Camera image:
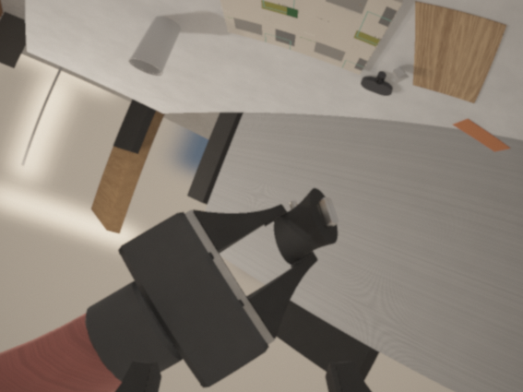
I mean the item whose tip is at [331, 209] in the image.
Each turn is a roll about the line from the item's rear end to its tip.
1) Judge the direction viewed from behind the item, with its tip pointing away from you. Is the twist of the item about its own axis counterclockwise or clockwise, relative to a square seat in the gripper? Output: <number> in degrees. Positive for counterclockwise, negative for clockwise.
22
